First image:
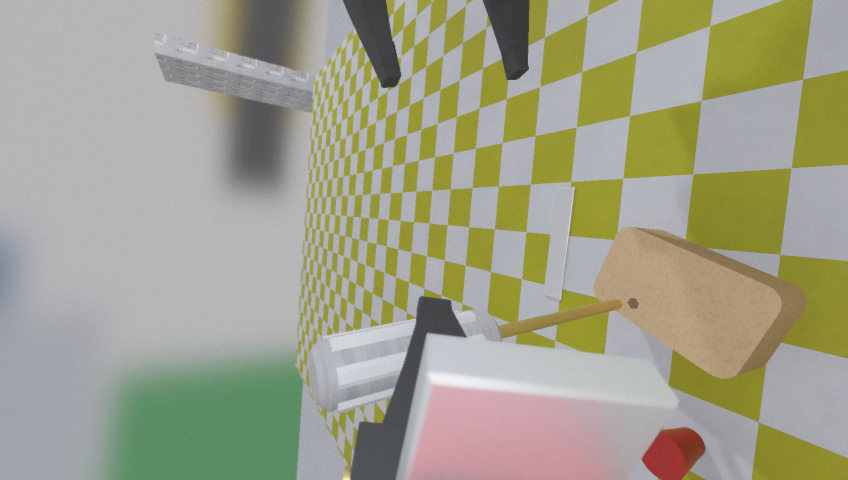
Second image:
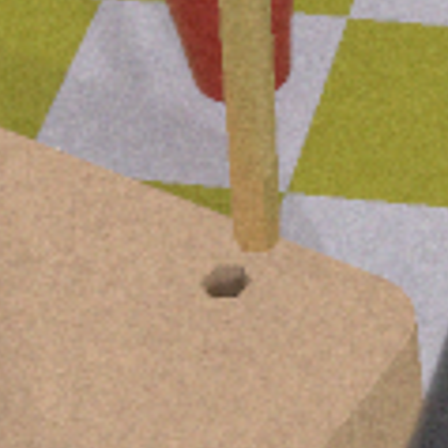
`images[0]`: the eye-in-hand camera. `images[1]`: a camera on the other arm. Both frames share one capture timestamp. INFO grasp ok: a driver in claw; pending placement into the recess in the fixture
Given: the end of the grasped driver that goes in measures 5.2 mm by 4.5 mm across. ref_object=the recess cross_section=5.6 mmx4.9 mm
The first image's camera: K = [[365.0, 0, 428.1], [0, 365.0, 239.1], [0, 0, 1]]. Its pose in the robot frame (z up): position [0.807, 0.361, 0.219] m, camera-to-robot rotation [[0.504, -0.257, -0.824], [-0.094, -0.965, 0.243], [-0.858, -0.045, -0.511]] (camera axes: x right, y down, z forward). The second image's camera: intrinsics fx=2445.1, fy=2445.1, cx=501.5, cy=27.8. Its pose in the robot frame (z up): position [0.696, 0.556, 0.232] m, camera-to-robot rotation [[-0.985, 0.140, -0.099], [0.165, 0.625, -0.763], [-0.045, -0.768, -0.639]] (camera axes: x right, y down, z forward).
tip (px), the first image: (617, 303)
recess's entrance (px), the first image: (632, 303)
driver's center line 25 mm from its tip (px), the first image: (582, 312)
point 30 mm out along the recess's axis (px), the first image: (594, 306)
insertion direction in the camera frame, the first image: [0.86, 0.05, 0.51]
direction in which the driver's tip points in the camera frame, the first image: [0.88, -0.07, 0.47]
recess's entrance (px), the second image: (225, 280)
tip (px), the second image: (257, 241)
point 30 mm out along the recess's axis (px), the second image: (191, 71)
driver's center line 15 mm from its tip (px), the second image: (251, 127)
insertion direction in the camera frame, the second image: [0.05, 0.77, 0.64]
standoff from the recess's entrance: 5.7 mm
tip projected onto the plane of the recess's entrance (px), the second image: (263, 278)
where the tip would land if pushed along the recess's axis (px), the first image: (624, 303)
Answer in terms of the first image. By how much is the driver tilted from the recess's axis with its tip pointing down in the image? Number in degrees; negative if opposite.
-6
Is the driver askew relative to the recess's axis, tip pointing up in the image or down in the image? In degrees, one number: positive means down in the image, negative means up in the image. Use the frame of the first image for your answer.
-6
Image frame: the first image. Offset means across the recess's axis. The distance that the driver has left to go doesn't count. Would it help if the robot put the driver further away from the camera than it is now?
No
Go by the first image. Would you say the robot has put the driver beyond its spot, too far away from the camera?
Yes
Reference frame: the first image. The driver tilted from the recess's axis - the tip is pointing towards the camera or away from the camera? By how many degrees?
4 degrees towards
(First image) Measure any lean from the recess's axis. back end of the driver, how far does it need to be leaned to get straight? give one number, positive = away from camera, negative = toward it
-4°
